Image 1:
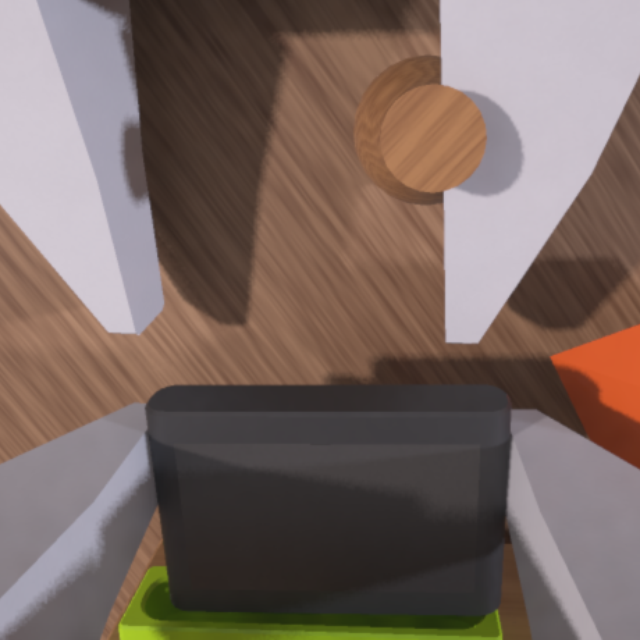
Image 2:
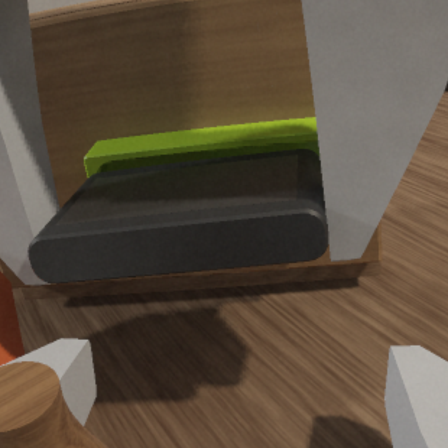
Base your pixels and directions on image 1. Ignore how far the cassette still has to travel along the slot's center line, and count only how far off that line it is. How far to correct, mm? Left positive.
3.7 mm
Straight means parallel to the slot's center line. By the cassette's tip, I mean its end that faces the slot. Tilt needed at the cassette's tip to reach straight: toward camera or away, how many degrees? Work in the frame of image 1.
Toward, 5°
